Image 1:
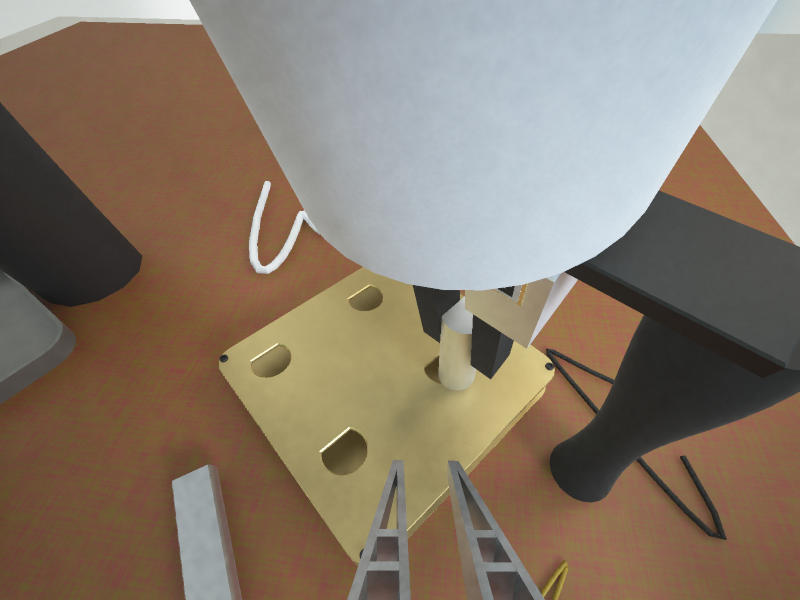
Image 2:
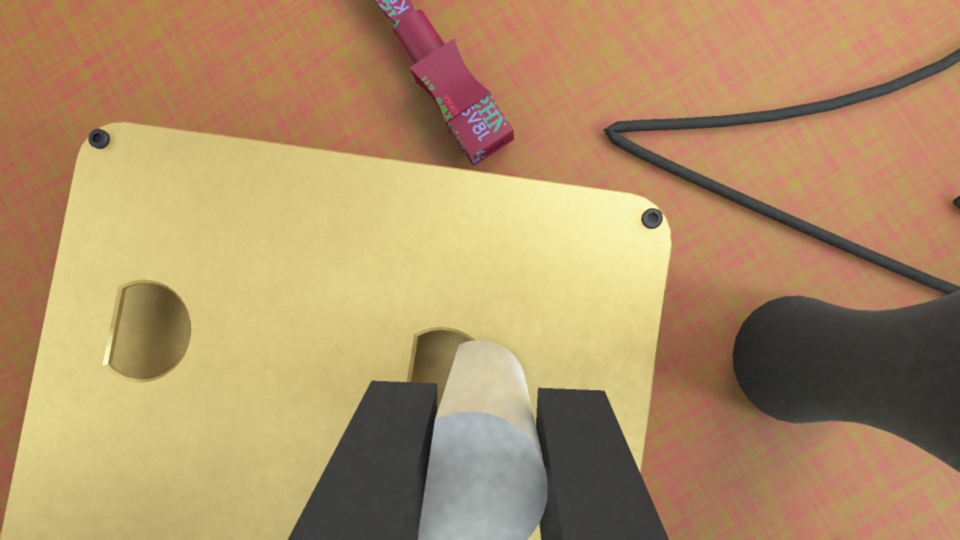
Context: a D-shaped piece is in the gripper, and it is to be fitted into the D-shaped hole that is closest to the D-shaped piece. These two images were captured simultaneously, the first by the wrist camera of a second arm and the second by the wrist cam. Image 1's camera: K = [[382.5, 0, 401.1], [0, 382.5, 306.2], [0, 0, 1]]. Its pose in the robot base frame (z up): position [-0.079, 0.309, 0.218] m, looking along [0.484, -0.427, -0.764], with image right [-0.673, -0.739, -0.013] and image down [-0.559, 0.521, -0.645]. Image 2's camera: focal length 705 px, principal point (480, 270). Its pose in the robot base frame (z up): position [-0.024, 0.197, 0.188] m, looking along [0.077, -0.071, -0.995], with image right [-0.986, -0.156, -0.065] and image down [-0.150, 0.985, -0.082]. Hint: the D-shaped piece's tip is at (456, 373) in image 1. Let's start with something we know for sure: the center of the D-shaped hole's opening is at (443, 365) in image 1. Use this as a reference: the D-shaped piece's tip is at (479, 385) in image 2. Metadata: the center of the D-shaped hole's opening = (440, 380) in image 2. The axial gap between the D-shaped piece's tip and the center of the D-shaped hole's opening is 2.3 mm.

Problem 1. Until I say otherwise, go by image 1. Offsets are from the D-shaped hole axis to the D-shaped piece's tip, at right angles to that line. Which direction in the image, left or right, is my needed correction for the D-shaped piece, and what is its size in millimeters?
Left, 8 mm
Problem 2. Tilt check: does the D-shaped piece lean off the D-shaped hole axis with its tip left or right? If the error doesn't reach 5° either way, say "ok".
ok
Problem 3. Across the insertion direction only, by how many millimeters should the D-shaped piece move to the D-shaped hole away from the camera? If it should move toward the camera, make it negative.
+5 mm
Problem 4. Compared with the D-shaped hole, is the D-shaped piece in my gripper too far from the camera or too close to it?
It's too close to the camera.
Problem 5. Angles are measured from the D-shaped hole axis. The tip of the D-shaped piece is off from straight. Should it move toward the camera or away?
toward
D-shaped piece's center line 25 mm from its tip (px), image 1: (459, 354)
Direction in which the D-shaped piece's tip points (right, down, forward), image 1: [0.06, 0.54, 0.84]
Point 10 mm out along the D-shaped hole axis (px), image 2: (435, 383)
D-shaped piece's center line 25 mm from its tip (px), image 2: (476, 412)
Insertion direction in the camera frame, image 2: [0.06, 0.08, 0.99]
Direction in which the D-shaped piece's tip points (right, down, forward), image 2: [0.02, -0.05, 1.00]
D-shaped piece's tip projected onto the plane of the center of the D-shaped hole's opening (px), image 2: (480, 384)
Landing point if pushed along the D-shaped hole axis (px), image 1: (455, 375)
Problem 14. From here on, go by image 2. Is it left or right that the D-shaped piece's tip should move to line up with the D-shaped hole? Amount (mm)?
9 mm left
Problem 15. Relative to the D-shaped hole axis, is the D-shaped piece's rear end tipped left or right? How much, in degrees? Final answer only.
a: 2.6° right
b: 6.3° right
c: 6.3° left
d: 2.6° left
a
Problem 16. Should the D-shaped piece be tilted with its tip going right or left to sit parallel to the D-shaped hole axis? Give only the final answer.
Right
